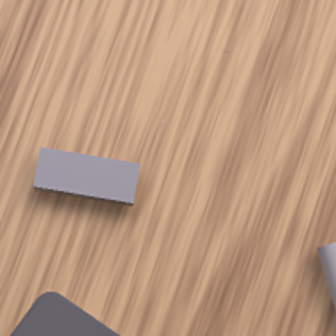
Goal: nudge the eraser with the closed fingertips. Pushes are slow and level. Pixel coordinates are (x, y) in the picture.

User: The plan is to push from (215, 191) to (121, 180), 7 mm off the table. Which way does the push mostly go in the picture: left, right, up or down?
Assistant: left

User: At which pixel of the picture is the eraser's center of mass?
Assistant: (86, 176)

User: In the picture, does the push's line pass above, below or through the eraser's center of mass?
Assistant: Through it

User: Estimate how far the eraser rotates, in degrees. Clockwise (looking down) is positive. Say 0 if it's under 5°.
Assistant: 0
